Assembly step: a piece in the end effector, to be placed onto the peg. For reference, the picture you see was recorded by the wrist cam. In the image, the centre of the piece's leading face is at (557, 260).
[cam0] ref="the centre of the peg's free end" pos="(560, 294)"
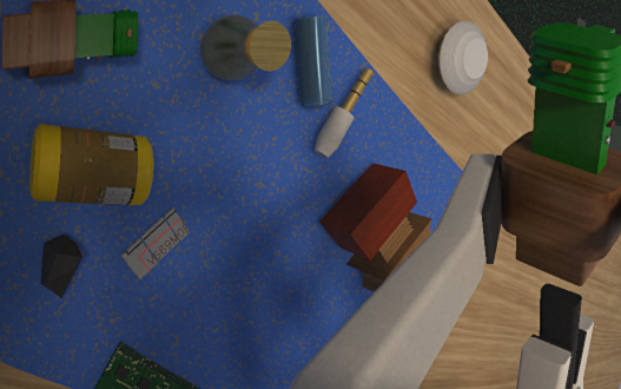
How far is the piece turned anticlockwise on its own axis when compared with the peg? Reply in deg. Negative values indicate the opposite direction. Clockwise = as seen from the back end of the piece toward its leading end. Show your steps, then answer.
Across its leading end, its midline runs from (526, 246) to (591, 273)
Matched to the peg, that would run from (525, 247) to (591, 272)
So it's rolled about 2° clockwise
Answer: -2
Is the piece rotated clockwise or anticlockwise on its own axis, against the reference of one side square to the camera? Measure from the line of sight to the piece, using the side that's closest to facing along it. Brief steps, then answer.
Across its leading end, its midline runs from (526, 246) to (591, 273)
Square to the camera, that would run from (521, 256) to (594, 263)
So it's rolled about 24° clockwise
Answer: Clockwise
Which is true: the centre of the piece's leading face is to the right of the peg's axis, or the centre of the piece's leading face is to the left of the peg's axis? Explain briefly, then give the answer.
Leading end at (557, 260), peg at (560, 294)
Gap along the axis ≈ 11.6 mm
Pushed straight on, it lands at (556, 292)
Its miss has a component of 4.8 px to the left
Scale that way ≈ 3.75 px/mm
Offset = 4.8 / 3.75 = 1.3 mm
Answer: Left
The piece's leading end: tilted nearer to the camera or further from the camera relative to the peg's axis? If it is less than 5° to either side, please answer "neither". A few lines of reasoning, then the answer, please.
Leading end at (557, 260)
50 mm back along its center line: (577, 71)
If it were straight, that would be at (567, 69)
The difference has a component of 1.2 px nearer to the camera
At about 1.71 px/mm, that's 1.2 / 1.71 = 0.7 mm
Its back end leans asin(0.7 / 50) = 1° that way, so its leading end points further from the camera
Answer: neither
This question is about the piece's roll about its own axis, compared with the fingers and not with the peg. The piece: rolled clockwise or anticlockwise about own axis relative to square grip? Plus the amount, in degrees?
26° clockwise
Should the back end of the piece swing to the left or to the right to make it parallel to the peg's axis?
Left
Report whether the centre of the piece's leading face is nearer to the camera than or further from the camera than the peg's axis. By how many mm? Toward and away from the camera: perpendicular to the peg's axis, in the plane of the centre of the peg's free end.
0.7 mm further
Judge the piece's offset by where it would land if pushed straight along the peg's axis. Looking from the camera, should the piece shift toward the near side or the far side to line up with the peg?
Near side
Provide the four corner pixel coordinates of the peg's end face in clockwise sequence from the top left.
(545, 282), (583, 295), (576, 306), (538, 292)
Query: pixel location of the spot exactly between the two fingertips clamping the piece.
(565, 180)
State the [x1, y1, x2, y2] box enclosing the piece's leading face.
[514, 234, 600, 288]
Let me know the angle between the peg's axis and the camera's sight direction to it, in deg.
44
